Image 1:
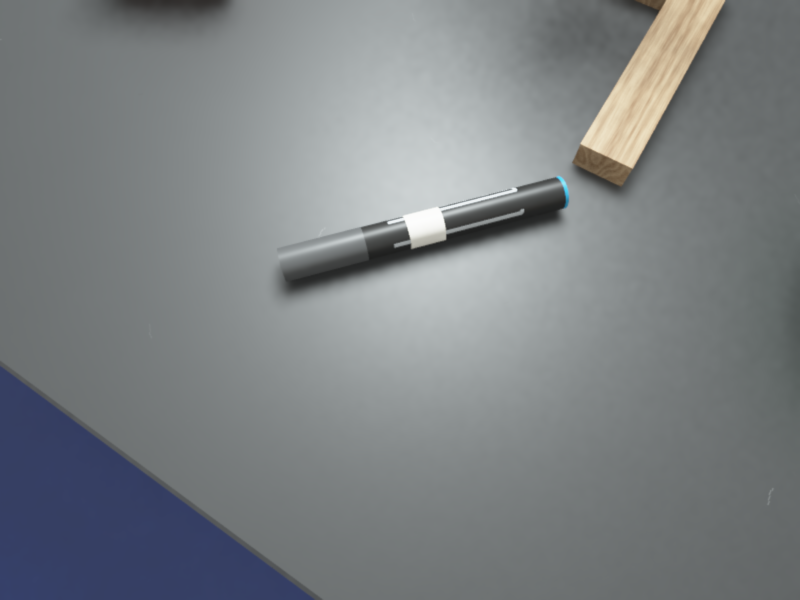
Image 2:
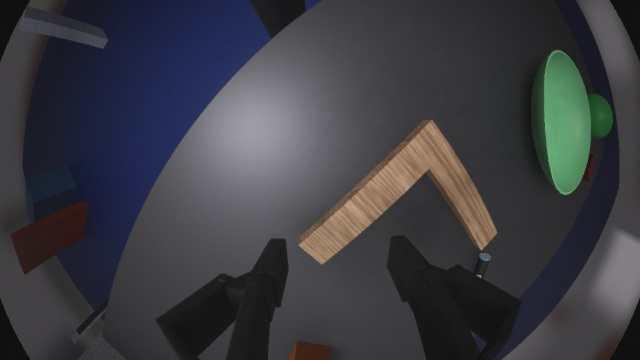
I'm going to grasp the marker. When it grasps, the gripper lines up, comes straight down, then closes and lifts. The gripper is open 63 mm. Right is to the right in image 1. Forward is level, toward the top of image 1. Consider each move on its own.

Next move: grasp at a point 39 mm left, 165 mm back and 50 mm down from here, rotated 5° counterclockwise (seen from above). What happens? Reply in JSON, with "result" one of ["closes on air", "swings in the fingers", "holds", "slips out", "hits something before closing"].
{"result": "hits something before closing"}

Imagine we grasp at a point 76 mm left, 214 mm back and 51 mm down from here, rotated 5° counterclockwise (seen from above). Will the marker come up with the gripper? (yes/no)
yes

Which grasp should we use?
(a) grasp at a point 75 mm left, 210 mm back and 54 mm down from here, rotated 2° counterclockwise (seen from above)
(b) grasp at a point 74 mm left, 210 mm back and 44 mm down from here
(a)

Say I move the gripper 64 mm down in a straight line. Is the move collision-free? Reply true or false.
false

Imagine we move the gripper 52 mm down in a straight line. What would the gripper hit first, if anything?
The L-shaped block

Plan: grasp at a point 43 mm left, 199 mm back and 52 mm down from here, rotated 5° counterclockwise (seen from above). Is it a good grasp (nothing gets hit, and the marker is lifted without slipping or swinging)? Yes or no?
Yes

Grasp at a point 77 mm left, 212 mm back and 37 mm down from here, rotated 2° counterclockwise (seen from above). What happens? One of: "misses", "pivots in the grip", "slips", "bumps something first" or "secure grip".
misses

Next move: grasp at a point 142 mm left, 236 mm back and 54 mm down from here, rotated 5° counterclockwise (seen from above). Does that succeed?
Yes

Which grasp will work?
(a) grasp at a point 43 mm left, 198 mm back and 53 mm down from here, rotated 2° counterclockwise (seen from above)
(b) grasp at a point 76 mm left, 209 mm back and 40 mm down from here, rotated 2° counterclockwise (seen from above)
(a)

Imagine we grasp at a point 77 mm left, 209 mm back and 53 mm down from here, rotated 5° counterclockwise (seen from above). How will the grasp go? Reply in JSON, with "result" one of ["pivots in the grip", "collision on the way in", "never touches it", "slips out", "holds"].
{"result": "holds"}
